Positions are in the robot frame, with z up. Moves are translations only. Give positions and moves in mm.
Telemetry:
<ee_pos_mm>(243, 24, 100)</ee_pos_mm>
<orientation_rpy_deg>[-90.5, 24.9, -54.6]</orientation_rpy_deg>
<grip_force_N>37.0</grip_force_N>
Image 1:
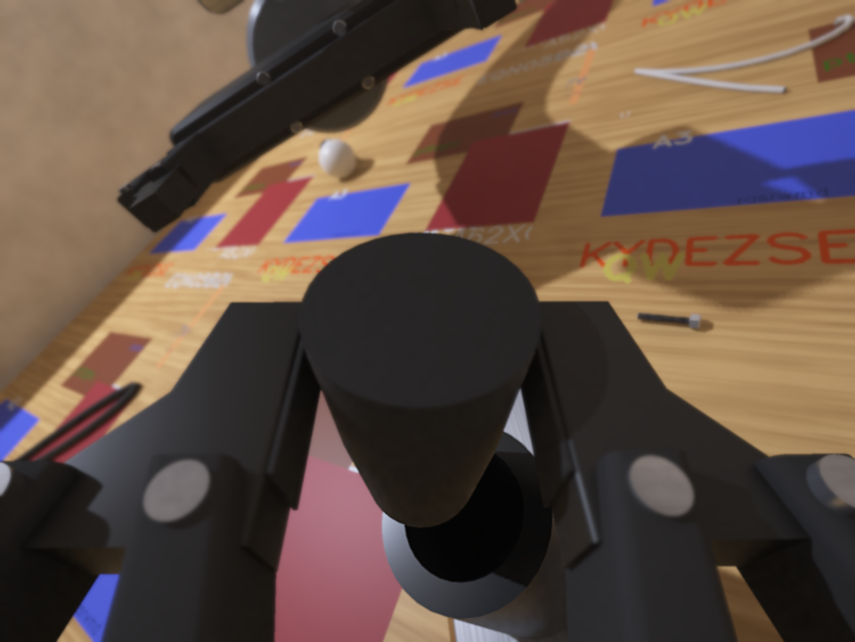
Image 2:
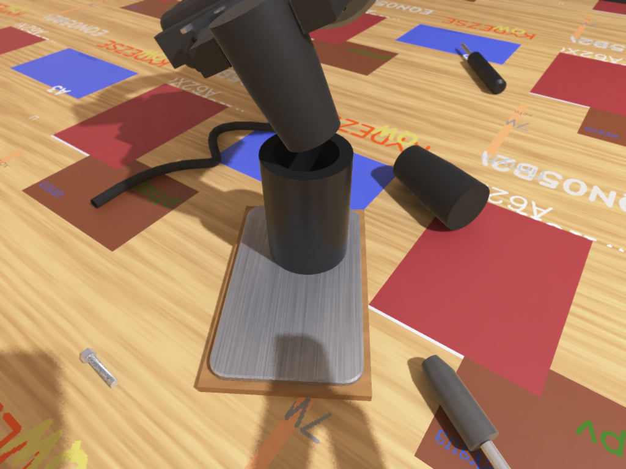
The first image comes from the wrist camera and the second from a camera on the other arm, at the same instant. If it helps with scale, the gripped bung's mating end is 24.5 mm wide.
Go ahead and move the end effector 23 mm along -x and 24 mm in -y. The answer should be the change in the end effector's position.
(-23, -24, 0)

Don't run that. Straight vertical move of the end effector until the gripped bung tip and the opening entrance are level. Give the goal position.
(243, 24, 90)
